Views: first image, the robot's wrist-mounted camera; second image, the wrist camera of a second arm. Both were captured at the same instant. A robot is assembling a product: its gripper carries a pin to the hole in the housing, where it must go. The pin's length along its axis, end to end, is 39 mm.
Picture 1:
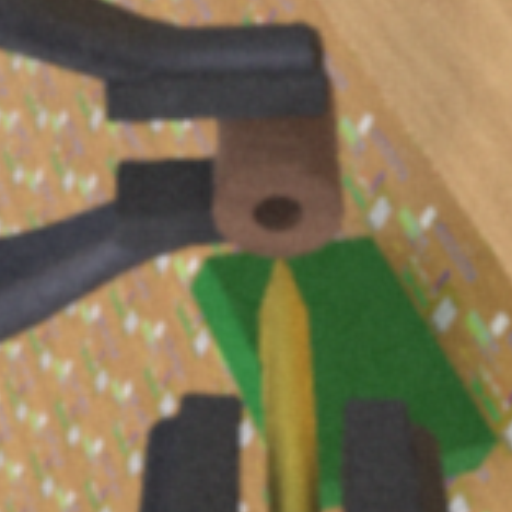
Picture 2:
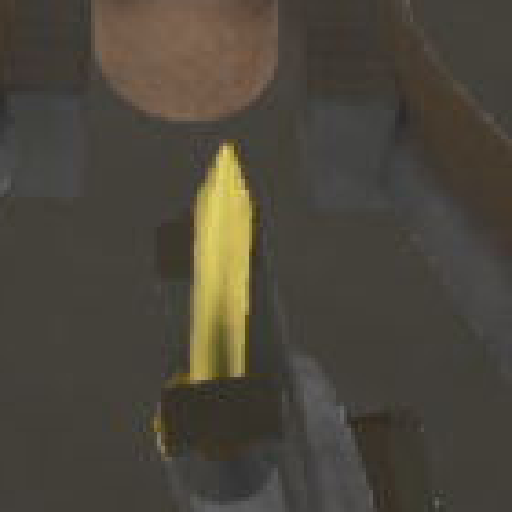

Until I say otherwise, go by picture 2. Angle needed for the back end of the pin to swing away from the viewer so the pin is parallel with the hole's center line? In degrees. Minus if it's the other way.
-1
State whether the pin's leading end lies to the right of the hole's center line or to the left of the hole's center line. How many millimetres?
Right, 4.1 mm
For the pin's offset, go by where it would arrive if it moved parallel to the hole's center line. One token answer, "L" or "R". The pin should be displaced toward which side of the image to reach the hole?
L
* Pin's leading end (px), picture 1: (280, 259)
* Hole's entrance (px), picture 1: (278, 214)
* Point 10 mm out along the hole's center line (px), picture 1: (280, 275)
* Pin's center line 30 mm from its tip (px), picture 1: (293, 493)
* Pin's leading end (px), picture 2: (227, 144)
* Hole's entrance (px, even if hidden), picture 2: (185, 47)
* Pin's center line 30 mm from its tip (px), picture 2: (216, 369)
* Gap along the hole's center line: 11.3 mm
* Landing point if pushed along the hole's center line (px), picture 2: (229, 48)
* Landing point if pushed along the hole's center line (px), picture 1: (278, 190)
